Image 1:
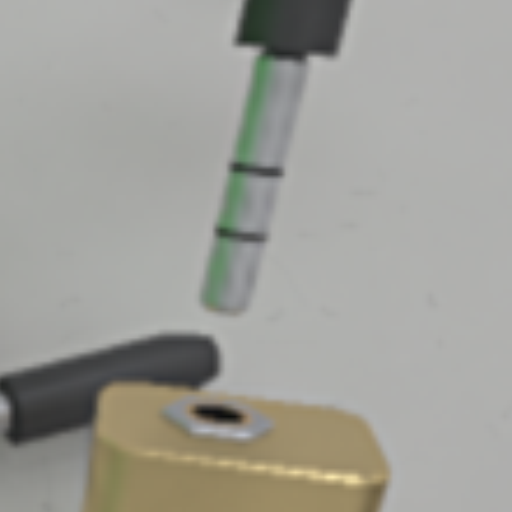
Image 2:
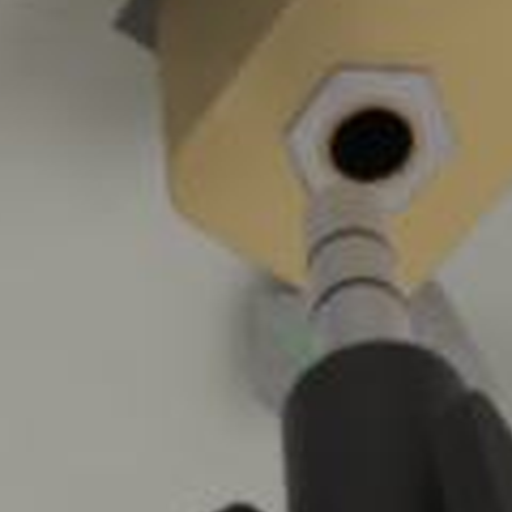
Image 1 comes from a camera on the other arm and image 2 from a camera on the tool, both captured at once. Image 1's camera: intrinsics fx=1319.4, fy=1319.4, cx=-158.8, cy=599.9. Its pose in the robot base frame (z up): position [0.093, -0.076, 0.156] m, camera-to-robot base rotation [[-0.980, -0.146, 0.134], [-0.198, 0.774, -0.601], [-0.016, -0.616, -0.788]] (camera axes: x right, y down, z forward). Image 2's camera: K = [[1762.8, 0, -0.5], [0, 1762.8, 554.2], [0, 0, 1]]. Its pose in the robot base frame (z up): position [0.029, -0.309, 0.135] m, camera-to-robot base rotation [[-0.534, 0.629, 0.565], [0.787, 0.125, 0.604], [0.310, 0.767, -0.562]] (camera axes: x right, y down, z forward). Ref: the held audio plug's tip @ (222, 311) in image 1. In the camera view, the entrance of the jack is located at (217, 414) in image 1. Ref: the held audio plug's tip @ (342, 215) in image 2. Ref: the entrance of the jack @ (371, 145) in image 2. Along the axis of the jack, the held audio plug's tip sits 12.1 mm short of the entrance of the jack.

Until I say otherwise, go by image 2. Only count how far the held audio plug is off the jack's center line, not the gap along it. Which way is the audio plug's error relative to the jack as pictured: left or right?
Left

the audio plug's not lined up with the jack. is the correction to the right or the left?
to the right

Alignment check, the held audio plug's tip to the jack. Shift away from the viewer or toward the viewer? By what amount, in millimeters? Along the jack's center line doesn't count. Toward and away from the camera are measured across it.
1.7 mm away

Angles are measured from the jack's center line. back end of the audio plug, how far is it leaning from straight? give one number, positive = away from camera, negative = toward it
-5.7°

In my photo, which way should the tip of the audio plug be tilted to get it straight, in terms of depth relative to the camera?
Toward the camera

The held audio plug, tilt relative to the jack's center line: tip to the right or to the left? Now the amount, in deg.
1.4° right

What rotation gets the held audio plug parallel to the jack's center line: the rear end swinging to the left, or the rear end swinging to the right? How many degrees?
1.4° right
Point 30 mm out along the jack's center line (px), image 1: (270, 168)
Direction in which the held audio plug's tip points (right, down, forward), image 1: [-0.12, 0.91, 0.40]
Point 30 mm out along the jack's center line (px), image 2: (428, 355)
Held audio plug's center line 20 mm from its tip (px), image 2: (363, 344)
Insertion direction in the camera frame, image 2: [0.03, -0.65, 0.76]
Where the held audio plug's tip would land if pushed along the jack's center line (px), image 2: (324, 139)
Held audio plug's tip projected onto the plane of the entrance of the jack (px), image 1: (203, 403)
